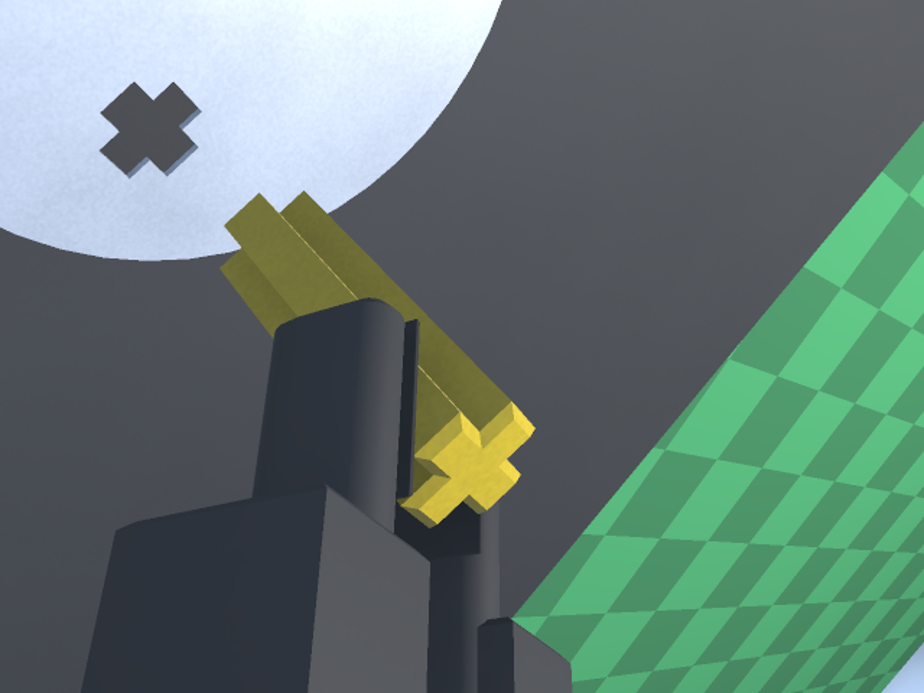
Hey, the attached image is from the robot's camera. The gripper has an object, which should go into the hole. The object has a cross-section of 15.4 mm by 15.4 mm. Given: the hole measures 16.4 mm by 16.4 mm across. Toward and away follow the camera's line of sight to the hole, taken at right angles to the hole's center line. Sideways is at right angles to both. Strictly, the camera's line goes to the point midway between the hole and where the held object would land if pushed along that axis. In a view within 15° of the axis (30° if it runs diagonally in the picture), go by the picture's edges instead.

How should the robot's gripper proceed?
Shift the object 0.26 cm to the left. Then slide it straight in.

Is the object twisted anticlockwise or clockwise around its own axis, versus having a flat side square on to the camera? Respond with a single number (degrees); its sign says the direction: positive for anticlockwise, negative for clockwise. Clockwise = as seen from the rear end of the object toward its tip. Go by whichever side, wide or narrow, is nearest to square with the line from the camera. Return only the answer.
3

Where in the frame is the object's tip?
(272, 239)

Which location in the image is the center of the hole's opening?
(151, 130)

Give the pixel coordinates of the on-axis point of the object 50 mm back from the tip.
(467, 463)

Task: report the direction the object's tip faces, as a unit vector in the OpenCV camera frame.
[-0.53, -0.54, 0.66]

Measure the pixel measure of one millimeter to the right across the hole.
6.1

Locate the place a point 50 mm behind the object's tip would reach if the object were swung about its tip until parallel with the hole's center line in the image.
(479, 464)

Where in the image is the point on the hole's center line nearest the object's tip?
(259, 253)

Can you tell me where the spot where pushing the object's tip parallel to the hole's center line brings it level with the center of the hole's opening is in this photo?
(162, 119)
